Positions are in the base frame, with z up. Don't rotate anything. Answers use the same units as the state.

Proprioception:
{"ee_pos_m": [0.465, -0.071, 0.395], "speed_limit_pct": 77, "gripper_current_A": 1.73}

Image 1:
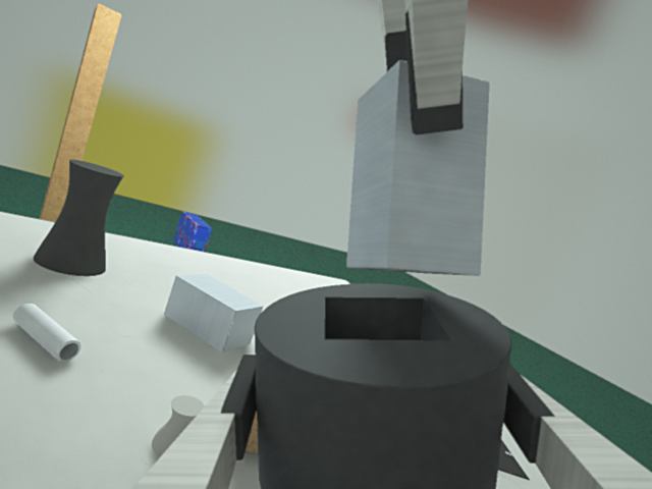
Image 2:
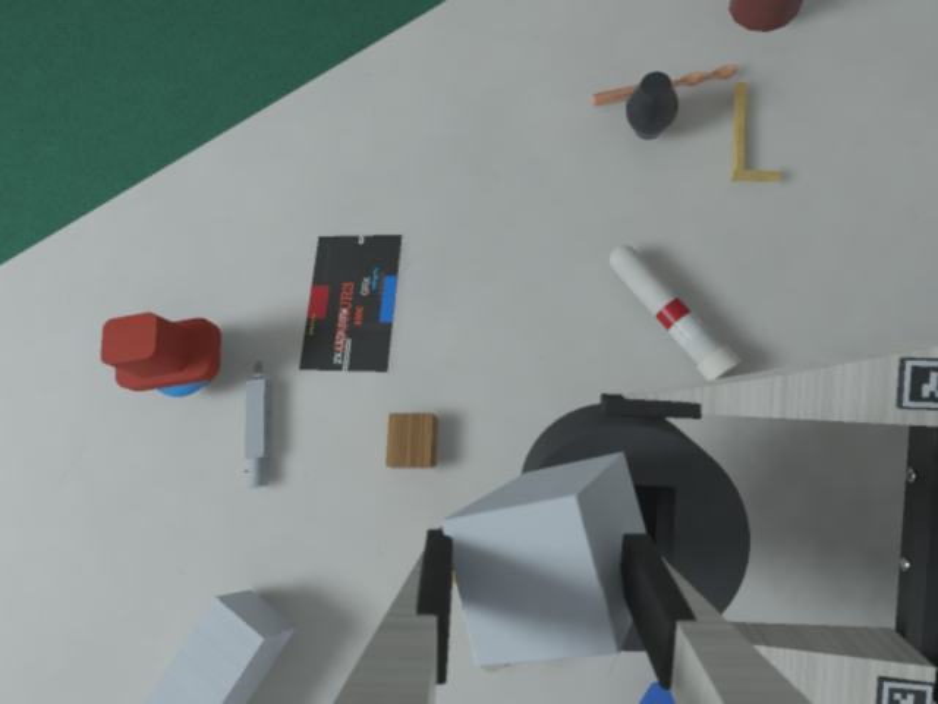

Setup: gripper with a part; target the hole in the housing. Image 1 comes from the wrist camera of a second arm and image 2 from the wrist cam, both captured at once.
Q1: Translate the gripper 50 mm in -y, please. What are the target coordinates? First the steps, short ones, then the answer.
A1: Now at [0.465, -0.071, 0.395]
Move by [0.000, -0.050, 0.000]
x: 0.465 + 0.000 = 0.465
y: -0.071 - 0.050 = -0.121
z: 0.395 + 0.000 = 0.395
So: [0.465, -0.121, 0.395]
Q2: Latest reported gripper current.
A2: 1.73 A
